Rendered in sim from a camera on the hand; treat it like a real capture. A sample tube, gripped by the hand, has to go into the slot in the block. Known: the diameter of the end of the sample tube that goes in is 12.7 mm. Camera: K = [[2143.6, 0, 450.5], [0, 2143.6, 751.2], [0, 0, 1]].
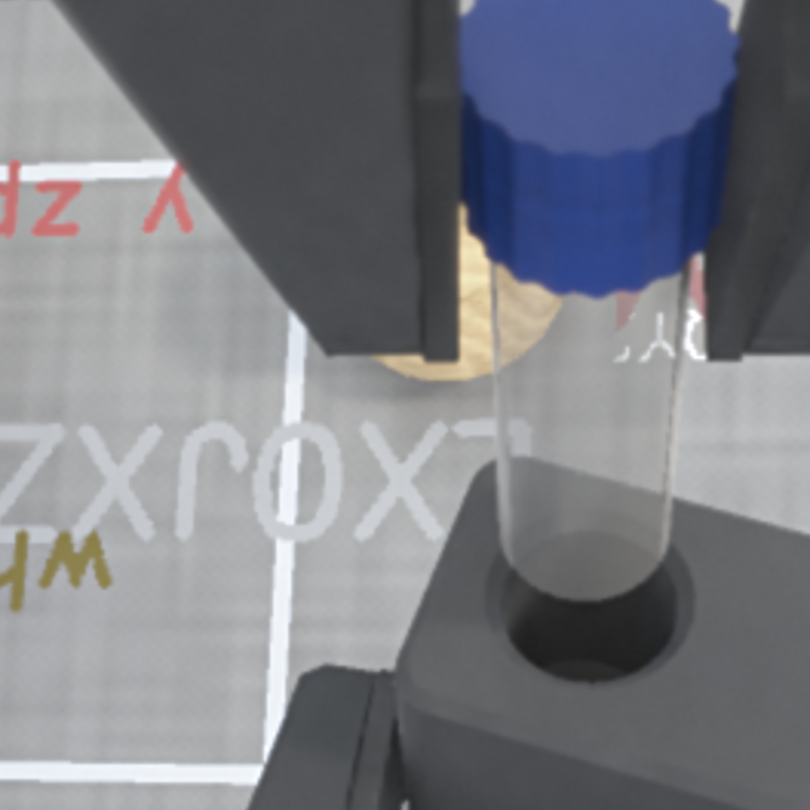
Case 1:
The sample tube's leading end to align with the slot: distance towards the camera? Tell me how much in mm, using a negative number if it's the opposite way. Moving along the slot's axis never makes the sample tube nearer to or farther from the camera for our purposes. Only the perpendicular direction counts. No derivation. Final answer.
3

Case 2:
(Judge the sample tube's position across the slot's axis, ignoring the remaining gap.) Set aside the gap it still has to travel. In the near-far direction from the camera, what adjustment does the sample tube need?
Move it nearer the camera.
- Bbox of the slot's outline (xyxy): [500, 522, 679, 675]
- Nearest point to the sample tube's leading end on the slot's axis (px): [591, 569]
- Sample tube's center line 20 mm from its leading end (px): [587, 371]
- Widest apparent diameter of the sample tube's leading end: 151 px
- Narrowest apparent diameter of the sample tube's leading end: 126 px
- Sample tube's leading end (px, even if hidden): [584, 535]
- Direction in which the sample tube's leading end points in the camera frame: [0.04, 0.46, 0.89]
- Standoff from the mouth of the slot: 4 mm

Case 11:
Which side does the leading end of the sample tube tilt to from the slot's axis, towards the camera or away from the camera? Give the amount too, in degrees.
0°

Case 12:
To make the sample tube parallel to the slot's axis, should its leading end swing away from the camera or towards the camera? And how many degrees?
0°
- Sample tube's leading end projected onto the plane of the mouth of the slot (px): [582, 563]

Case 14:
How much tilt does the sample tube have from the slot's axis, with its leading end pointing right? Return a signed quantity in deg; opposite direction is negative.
1

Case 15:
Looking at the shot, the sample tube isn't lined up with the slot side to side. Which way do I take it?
Right
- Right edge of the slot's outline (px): [679, 602]
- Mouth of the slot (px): [589, 597]
